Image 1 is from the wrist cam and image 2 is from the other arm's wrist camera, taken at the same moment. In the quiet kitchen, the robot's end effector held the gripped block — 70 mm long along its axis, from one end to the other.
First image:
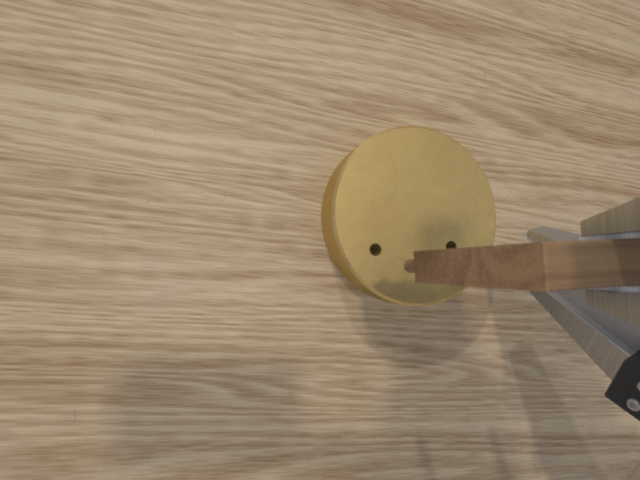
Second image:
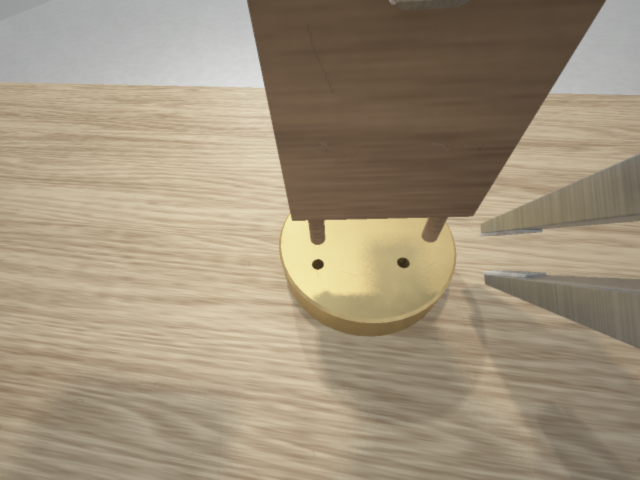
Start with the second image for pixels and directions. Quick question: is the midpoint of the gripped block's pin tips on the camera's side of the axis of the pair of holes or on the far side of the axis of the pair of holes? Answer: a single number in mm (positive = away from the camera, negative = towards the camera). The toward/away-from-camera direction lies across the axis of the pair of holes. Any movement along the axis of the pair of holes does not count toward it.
-6.4

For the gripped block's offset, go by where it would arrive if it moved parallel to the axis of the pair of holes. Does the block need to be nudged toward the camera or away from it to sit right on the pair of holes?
Away from it

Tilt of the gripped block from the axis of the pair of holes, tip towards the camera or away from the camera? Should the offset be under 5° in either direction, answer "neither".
neither

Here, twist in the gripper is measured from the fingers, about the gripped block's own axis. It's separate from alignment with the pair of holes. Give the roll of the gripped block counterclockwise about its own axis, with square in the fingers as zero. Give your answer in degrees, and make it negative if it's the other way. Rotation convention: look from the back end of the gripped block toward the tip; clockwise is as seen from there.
0
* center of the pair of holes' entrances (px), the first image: (414, 248)
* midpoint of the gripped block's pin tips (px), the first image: (453, 263)
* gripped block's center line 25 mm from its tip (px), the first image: (498, 263)
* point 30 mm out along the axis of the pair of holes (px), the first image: (453, 244)
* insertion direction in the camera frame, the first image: [-0.27, 0.06, 0.96]
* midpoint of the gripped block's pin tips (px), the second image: (372, 238)
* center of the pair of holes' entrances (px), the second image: (360, 263)
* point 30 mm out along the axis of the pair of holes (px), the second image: (366, 216)
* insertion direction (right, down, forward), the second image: [0.04, 0.59, 0.80]
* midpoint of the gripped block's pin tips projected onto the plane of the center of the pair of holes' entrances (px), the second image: (365, 278)
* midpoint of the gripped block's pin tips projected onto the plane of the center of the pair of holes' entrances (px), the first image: (418, 264)
